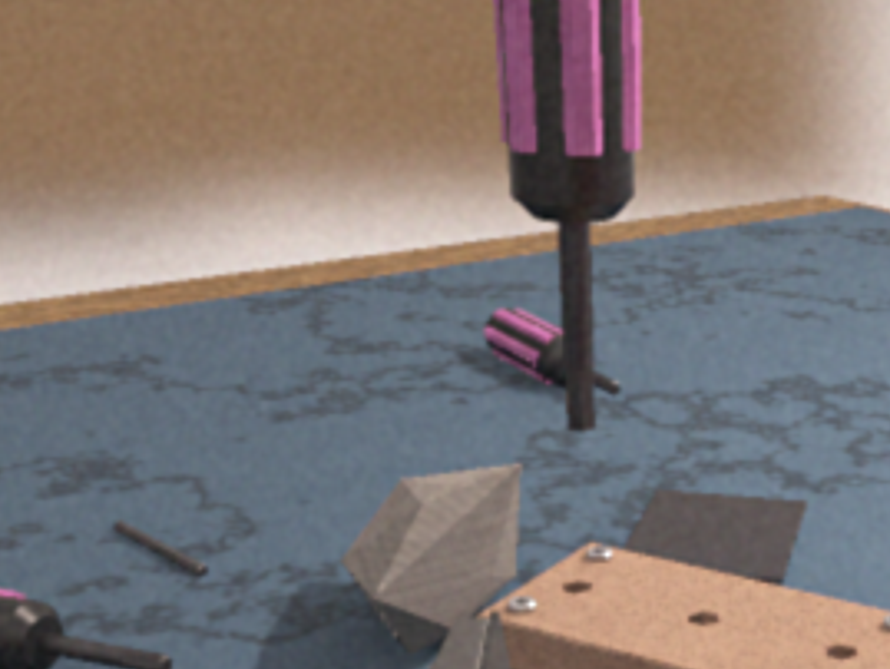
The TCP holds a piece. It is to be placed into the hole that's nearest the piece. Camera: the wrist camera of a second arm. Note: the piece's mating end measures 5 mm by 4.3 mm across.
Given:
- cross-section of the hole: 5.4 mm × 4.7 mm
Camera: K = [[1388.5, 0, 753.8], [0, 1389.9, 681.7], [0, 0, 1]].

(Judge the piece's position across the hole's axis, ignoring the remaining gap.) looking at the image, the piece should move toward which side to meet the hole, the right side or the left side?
the left side

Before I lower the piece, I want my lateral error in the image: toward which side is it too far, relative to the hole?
The right.
